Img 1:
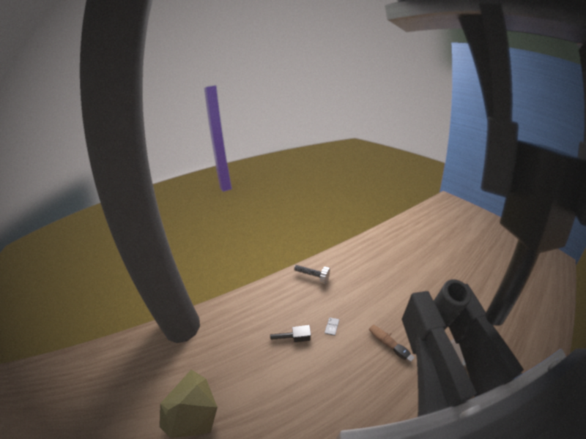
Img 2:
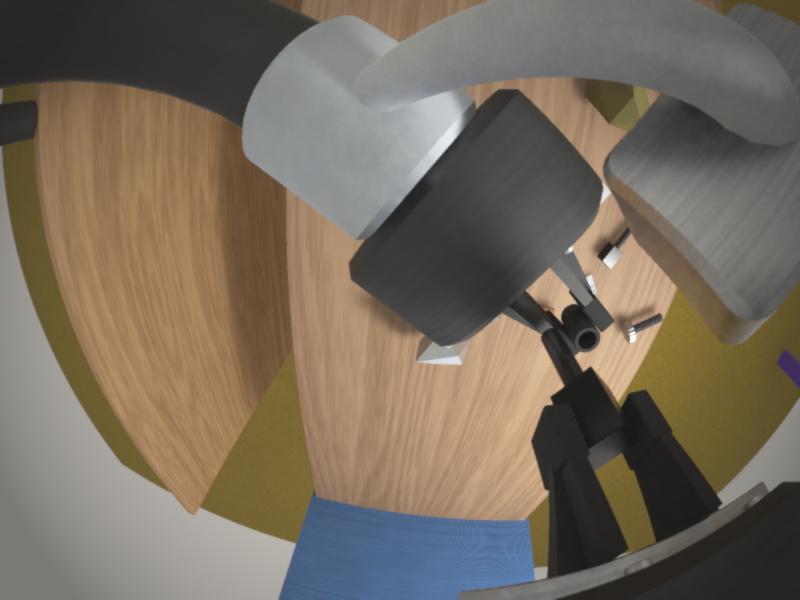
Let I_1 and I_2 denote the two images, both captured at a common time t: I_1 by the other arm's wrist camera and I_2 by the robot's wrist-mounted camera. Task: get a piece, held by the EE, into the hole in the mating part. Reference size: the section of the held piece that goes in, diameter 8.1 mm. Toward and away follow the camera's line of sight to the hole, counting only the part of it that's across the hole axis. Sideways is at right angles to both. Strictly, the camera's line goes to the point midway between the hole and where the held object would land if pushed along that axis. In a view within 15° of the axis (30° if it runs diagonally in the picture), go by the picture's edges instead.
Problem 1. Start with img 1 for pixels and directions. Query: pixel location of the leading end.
x=494, y=318
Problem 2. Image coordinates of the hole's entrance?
x=457, y=291
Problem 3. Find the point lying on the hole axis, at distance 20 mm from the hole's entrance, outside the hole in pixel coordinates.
x=483, y=251
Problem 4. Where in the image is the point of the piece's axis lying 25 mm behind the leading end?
x=525, y=256
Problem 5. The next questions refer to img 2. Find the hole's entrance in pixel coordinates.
x=587, y=340
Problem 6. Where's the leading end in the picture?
x=549, y=335
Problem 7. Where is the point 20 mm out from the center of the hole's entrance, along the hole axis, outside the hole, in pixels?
x=602, y=367
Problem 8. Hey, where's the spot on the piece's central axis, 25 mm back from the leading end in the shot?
x=573, y=378
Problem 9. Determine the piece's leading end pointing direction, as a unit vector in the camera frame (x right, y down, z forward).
[0.03, -0.49, 0.87]
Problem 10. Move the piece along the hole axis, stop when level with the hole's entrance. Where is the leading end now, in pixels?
x=549, y=334
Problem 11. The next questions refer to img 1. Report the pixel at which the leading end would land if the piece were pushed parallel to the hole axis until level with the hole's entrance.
x=492, y=319
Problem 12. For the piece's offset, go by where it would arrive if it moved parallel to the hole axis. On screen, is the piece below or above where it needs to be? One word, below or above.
below
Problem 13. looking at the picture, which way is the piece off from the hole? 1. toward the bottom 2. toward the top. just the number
1
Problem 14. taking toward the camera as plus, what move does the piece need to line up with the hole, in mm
+2 mm
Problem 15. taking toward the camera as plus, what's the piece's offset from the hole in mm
-2 mm
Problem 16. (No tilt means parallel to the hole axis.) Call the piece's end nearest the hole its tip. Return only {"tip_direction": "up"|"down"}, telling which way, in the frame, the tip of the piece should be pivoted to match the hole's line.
{"tip_direction": "up"}
